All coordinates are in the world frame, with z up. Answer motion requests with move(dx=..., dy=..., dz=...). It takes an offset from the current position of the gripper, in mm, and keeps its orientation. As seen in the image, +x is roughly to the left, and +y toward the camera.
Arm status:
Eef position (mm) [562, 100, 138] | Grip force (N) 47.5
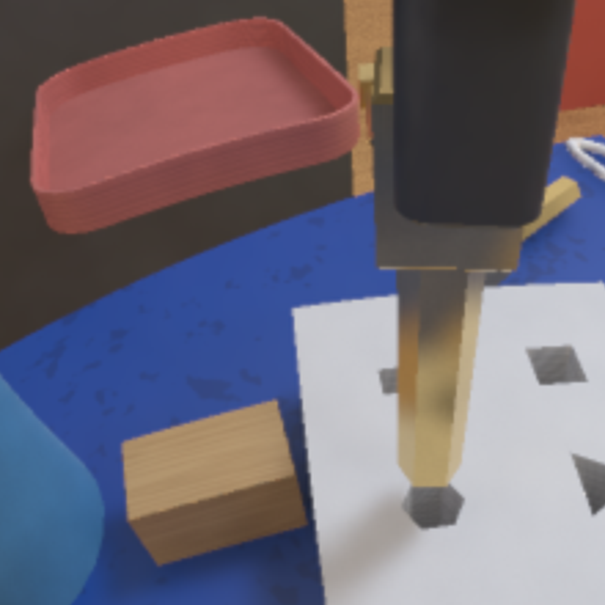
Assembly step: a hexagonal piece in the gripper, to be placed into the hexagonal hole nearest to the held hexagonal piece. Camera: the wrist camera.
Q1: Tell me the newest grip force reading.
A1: 47.5 N

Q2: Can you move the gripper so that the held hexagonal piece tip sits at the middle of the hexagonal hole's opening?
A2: move(dx=-2, dy=2, dz=-11)
